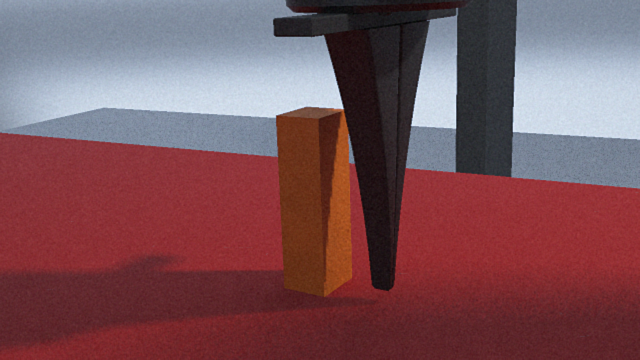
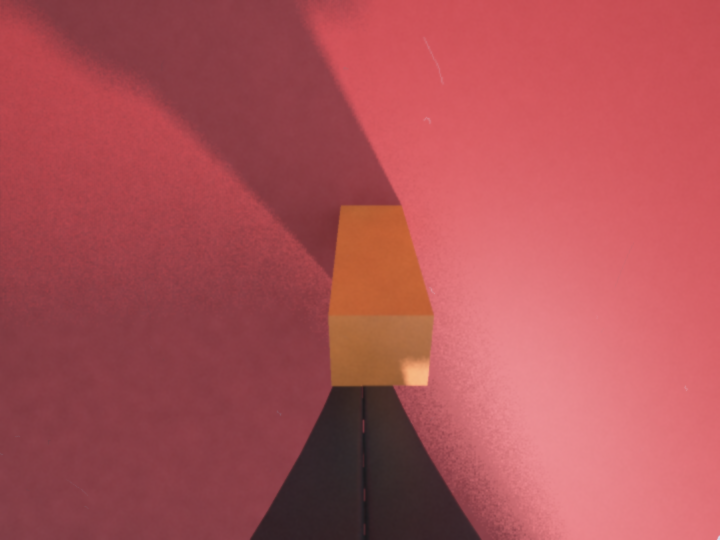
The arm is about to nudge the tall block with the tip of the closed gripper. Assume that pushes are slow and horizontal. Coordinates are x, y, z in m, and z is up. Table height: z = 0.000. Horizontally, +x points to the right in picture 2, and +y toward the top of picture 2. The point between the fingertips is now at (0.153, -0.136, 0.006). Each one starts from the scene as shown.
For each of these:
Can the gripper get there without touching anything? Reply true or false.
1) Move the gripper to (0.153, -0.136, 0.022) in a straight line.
true
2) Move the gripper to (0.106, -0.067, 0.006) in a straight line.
false
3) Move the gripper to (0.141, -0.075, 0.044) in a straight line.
false
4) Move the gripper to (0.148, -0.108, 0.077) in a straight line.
false
